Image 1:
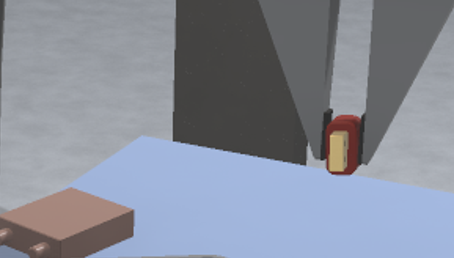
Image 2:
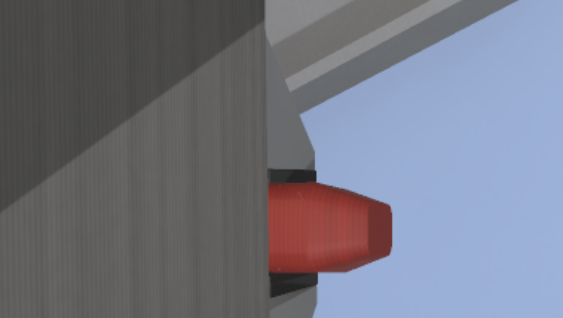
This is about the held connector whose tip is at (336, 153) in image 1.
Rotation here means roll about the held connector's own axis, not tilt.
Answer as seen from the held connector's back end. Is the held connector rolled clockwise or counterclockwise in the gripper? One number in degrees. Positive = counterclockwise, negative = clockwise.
-4

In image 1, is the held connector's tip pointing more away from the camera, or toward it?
toward

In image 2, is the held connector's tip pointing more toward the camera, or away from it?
away
